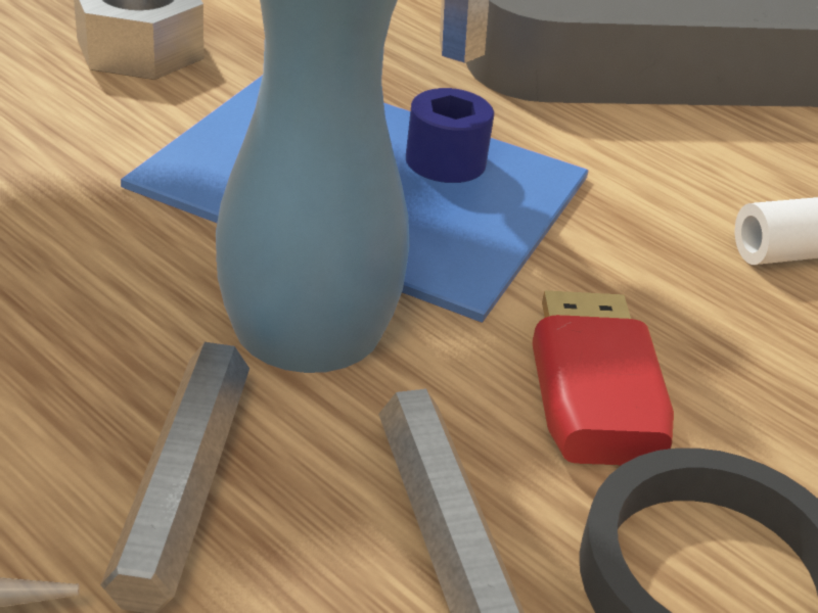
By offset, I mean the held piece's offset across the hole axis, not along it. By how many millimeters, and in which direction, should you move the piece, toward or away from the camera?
1.8 mm toward the camera

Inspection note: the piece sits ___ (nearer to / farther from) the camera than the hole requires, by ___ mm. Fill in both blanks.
Farther from, 1.8 mm

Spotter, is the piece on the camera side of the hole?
No

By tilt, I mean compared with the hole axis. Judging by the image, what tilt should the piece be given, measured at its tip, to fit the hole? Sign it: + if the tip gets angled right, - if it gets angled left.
-3°

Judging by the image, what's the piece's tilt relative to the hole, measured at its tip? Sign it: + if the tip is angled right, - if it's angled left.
3°

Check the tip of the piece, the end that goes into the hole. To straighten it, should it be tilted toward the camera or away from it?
Toward the camera

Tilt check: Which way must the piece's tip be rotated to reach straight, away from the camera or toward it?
The tip must be rotated 10° toward the camera.

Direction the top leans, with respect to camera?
Toward the camera.
